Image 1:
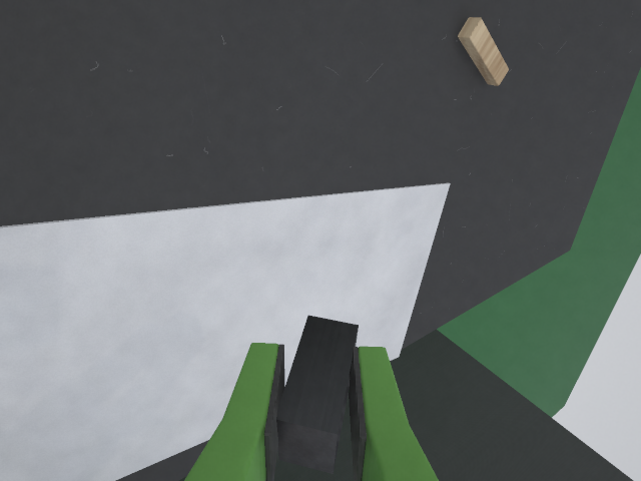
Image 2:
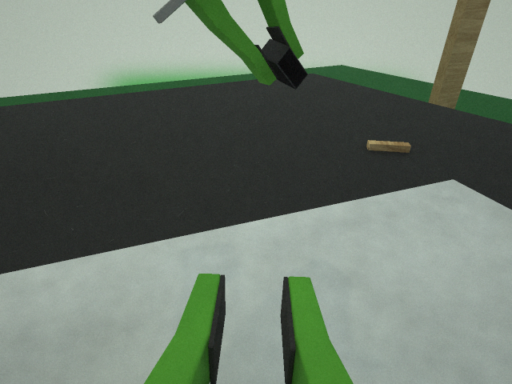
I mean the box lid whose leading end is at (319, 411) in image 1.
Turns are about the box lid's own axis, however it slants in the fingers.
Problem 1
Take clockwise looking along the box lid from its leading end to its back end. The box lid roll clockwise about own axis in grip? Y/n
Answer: no

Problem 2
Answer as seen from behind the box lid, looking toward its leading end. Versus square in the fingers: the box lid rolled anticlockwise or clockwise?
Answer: clockwise

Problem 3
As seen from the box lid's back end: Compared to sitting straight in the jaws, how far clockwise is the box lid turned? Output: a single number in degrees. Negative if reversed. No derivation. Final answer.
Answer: 12
